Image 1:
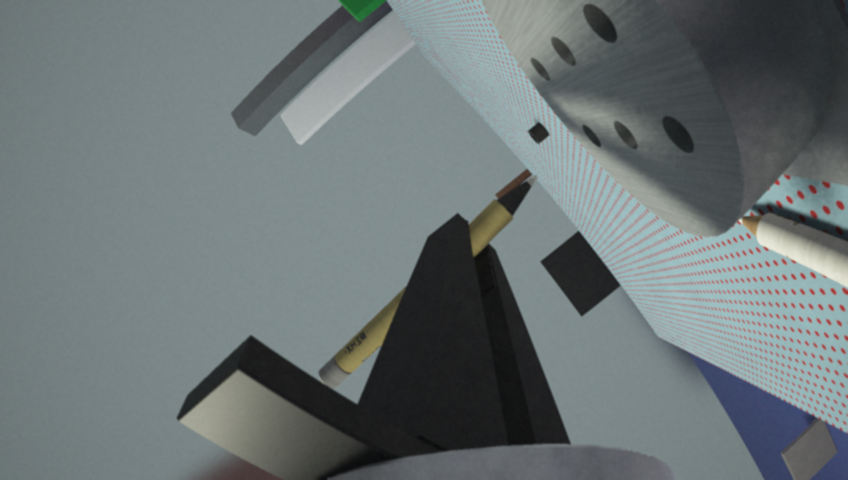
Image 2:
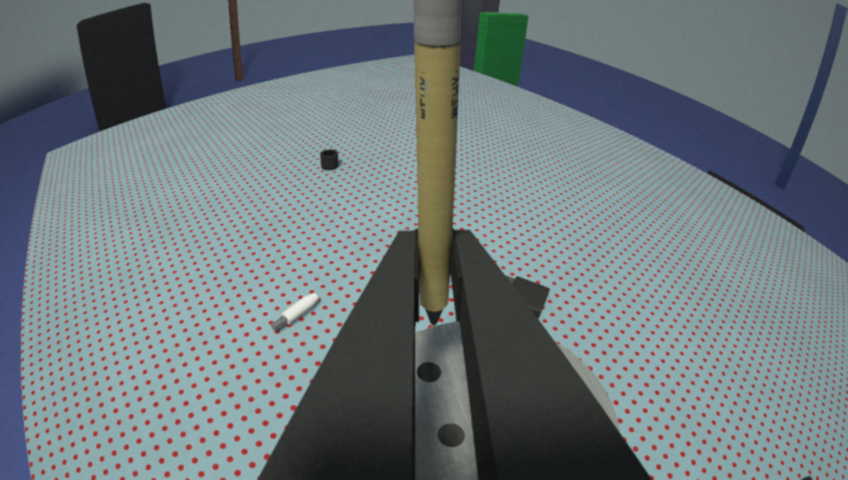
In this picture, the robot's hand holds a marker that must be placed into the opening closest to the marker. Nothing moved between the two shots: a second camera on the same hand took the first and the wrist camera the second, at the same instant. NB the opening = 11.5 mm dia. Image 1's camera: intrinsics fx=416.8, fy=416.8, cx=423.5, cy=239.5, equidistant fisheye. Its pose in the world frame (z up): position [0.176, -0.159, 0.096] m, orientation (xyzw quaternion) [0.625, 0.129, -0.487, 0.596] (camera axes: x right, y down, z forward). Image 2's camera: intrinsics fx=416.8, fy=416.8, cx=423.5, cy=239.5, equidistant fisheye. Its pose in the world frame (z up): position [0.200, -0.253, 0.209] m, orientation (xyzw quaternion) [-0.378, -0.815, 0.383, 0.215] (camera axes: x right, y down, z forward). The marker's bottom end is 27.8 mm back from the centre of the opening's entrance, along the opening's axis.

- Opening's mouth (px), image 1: (591, 136)
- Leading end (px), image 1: (536, 175)
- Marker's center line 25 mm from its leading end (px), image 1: (493, 219)
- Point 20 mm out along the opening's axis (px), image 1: (554, 166)
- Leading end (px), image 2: (433, 328)
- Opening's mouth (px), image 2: (429, 371)
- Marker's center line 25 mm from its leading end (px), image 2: (434, 289)
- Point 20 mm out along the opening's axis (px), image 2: (432, 345)
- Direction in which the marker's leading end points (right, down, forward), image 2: [0.01, 0.73, 0.68]
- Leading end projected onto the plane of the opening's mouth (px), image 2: (429, 365)
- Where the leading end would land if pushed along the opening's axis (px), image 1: (587, 134)
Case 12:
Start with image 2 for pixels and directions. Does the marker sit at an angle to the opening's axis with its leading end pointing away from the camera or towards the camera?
Away
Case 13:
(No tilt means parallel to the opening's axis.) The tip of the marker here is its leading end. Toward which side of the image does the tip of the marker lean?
Right
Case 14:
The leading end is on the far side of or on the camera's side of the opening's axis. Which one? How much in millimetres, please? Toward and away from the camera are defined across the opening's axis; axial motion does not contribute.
3 mm to the far side
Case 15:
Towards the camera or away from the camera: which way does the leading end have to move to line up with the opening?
Towards
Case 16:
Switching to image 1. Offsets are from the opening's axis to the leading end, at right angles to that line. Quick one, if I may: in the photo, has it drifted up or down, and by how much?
Up, 2 mm
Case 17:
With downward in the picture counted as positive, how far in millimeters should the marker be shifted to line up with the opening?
+2 mm
